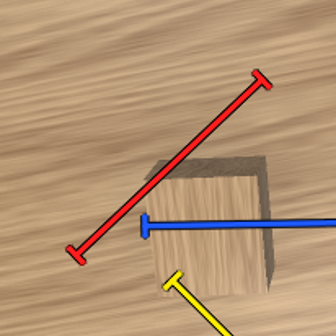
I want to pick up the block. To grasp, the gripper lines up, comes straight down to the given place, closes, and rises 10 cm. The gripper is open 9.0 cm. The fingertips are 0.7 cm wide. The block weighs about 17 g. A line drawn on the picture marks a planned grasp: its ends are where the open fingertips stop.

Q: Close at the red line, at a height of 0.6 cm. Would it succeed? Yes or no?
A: No
